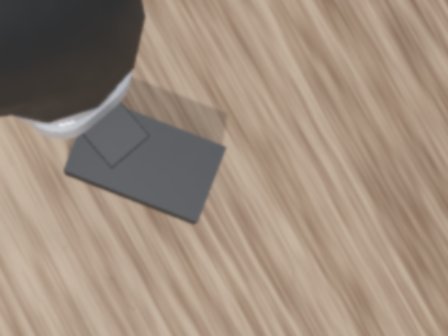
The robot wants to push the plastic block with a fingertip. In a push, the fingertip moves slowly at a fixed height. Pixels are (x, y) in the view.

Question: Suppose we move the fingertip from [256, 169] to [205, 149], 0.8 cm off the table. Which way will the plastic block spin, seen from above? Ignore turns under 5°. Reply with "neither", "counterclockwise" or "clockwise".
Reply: counterclockwise
